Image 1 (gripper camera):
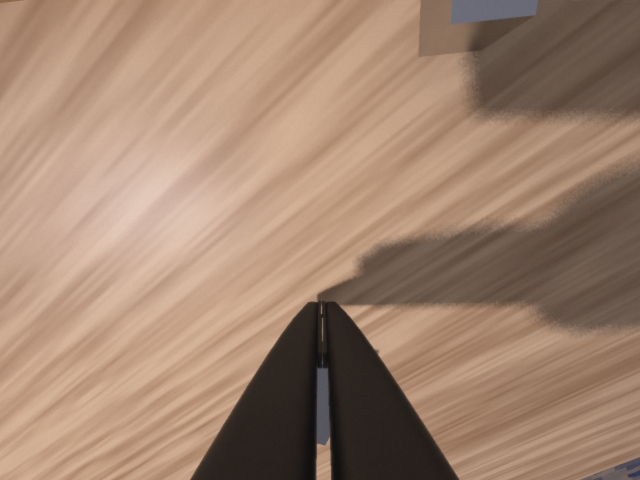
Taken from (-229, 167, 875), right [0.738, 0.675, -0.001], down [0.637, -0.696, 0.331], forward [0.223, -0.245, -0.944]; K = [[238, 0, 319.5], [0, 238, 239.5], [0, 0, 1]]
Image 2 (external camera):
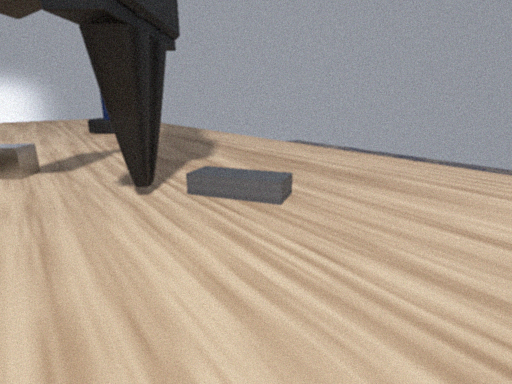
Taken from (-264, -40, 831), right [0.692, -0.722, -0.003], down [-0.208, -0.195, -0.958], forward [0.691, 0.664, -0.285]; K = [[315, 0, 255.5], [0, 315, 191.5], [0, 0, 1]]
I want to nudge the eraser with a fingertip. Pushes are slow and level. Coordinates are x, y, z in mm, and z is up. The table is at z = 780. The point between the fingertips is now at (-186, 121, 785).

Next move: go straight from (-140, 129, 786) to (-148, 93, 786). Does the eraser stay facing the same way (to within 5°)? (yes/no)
no
